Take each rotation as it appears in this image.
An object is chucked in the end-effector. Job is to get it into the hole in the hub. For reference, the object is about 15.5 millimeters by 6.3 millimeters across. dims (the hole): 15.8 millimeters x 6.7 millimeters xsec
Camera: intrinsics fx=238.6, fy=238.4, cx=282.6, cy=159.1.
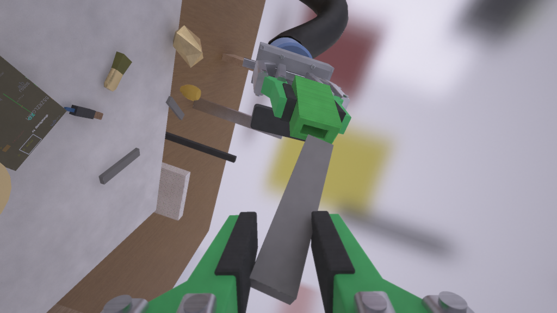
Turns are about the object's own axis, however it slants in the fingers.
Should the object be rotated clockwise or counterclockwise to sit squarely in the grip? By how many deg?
Counterclockwise, 16.9°
